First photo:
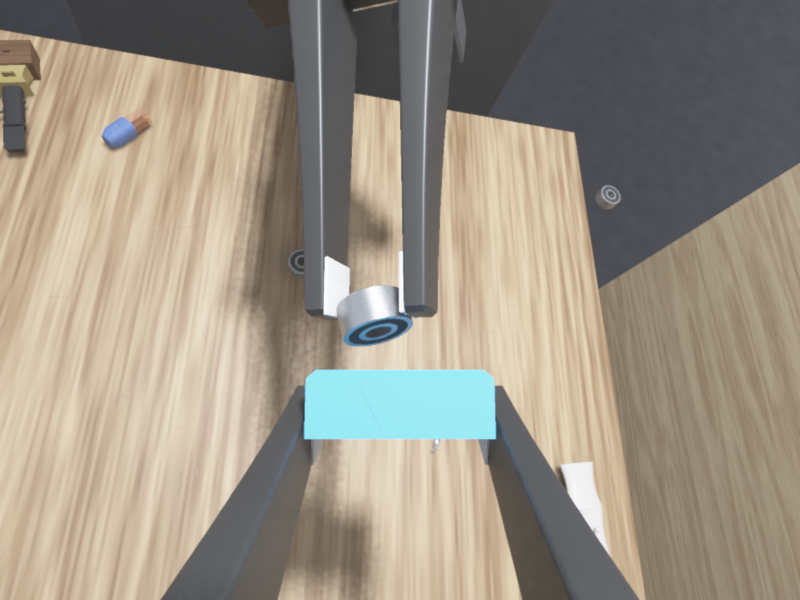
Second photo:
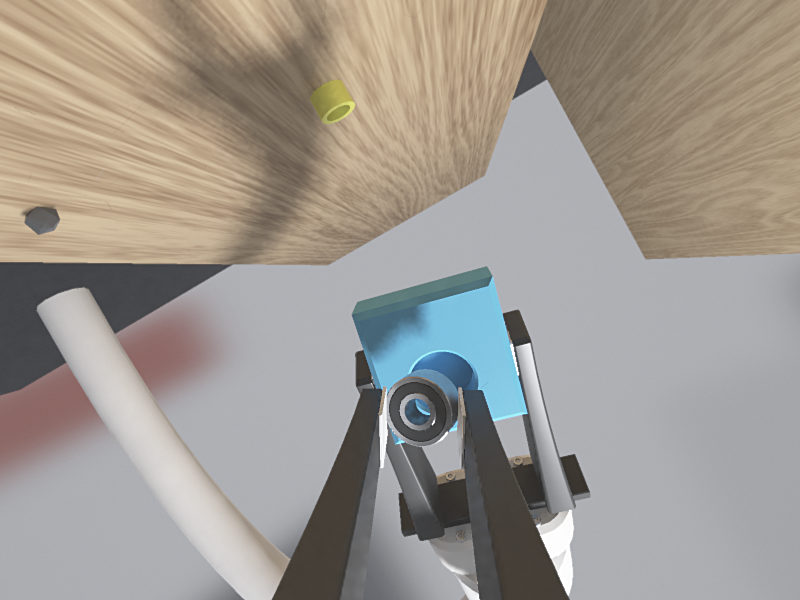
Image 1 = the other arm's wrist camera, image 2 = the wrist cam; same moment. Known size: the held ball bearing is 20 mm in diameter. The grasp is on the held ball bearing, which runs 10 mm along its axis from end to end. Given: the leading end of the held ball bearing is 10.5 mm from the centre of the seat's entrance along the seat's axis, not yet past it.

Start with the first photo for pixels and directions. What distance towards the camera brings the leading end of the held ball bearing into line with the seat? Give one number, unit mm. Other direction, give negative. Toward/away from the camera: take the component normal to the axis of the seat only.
0.3
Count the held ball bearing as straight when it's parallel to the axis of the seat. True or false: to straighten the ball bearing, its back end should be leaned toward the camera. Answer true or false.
true
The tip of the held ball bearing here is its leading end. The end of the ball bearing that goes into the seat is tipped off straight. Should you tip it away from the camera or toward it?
away
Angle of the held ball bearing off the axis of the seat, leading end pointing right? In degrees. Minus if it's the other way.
14
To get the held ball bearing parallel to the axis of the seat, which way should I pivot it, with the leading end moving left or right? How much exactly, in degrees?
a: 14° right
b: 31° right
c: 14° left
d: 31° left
c
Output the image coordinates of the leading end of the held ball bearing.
[378, 332]
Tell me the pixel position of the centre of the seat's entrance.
[395, 370]
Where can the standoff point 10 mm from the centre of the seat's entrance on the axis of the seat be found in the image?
[395, 333]
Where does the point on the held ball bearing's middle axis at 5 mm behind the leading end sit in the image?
[374, 316]
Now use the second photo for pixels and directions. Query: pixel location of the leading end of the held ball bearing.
[427, 402]
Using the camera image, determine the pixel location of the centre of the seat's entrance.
[442, 383]
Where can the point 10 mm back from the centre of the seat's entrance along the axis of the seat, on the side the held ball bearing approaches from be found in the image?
[443, 398]
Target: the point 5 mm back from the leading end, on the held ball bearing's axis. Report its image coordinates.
[422, 407]
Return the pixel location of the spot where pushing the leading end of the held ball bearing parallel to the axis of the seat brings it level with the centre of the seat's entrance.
[427, 386]
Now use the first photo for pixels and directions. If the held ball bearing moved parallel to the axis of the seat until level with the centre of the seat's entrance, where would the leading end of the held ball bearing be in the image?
[378, 370]
